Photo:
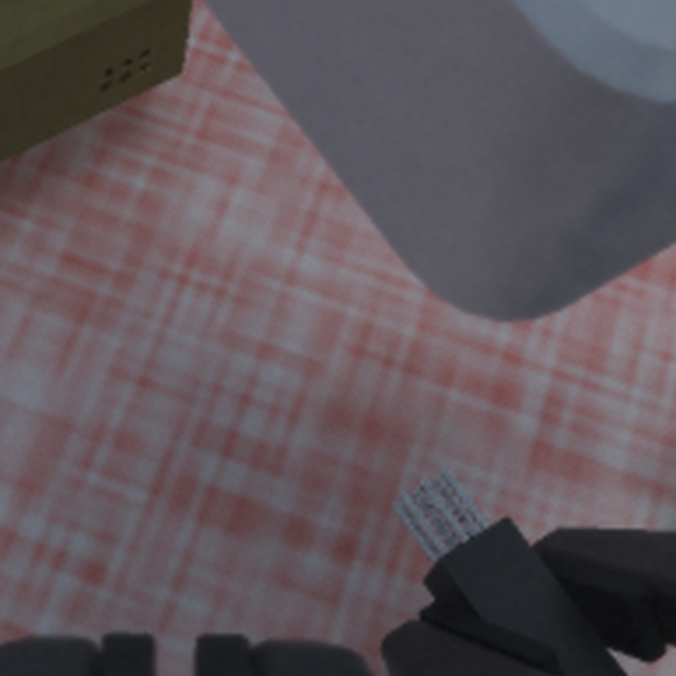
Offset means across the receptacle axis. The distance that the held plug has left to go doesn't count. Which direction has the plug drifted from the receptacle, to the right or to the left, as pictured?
It has drifted to the left.
